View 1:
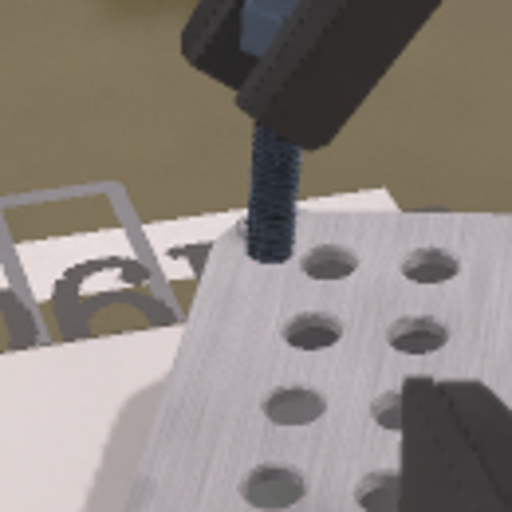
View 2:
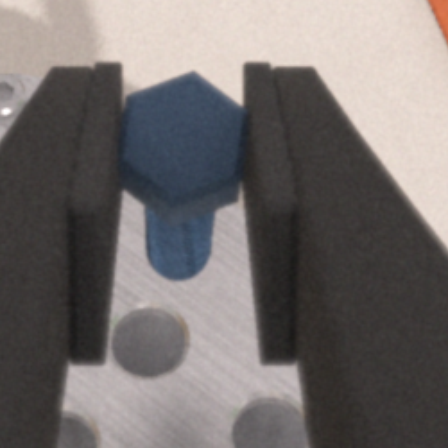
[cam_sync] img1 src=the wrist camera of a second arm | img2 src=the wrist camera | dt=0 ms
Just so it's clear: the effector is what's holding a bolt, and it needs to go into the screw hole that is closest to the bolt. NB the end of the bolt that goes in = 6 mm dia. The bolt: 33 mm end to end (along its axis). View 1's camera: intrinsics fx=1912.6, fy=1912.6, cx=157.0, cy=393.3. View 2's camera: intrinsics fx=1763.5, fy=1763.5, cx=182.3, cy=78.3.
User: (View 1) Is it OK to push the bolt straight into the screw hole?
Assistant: Not yet. Swing the bolt's tail end 8.8° to the left and 5.1° nearer to the camera, pivoting on its tip. Shift the bolt 1.2 mm to the right and 2.9 mm nearer to the camera. Then guide it straight in.
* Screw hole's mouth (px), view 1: (294, 404)
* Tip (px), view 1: (269, 253)
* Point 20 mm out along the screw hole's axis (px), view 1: (281, 277)
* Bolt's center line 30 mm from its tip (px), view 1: (286, 22)
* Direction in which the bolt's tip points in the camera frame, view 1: [-0.03, 0.83, 0.56]
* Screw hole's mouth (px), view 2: (147, 339)
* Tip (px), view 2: (178, 250)
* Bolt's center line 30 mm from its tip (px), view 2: (182, 147)
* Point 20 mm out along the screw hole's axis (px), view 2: (144, 256)
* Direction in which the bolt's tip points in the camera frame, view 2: [-0.01, 0.35, 0.94]
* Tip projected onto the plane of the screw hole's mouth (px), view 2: (178, 341)
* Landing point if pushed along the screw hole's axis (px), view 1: (283, 391)
